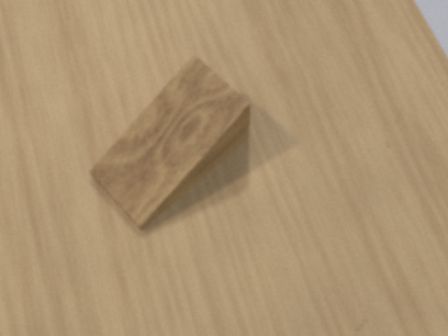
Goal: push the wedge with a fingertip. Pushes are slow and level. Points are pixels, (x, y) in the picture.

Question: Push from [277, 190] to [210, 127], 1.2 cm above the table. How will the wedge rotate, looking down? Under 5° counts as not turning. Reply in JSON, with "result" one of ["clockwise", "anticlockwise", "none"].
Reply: {"result": "anticlockwise"}
